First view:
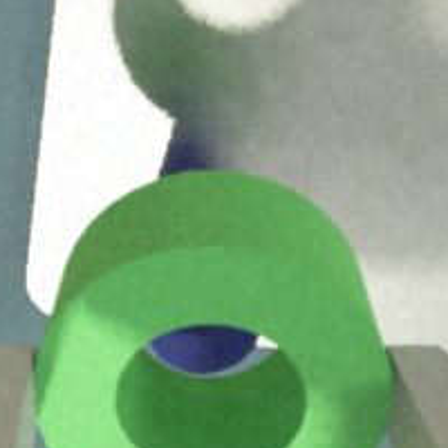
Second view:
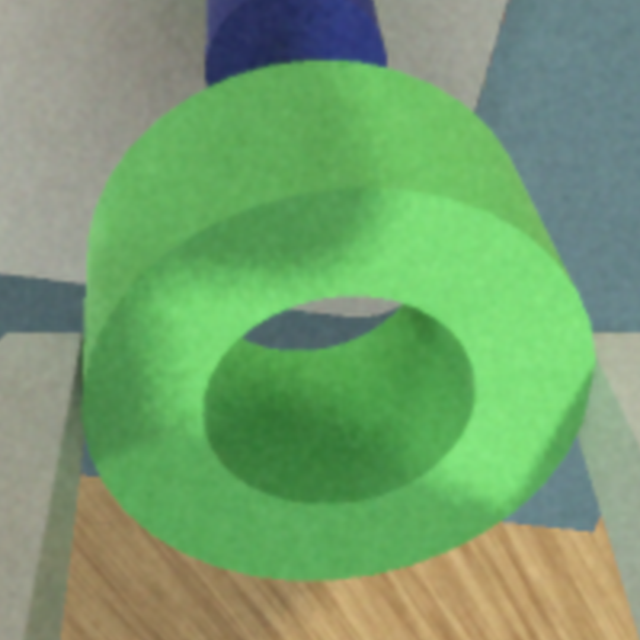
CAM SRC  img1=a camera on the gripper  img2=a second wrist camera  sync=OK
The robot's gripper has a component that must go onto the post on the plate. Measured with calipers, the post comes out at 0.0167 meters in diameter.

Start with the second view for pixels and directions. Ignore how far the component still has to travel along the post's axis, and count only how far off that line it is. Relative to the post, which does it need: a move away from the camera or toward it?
toward
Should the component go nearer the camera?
Yes
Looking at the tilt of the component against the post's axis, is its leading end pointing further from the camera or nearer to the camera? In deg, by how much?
1° nearer
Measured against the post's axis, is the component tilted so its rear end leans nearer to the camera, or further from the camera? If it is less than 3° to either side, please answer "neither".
neither
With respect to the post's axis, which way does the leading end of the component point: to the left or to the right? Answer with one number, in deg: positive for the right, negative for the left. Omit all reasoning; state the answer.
-4
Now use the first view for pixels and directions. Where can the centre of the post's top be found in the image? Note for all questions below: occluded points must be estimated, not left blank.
(204, 327)
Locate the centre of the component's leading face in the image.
(209, 310)
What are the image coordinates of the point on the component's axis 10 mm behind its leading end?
(209, 355)
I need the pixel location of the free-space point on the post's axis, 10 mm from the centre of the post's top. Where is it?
(209, 367)
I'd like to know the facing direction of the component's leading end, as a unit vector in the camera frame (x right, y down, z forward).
[0.07, -0.50, 0.86]
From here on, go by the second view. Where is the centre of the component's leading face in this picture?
(308, 259)
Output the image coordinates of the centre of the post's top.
(296, 72)
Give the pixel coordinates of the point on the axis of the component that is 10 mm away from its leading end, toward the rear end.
(323, 329)
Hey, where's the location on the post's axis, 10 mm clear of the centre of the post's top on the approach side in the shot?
(301, 125)
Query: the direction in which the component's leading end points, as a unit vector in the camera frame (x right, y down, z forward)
[-0.07, -0.57, 0.82]
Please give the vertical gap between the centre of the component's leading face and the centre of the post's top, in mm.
14
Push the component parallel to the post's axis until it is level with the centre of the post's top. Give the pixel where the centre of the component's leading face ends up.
(300, 179)
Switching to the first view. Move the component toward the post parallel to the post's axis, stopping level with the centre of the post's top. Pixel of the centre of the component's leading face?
(202, 259)
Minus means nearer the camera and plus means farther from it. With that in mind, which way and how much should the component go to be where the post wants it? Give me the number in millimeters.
+11 mm
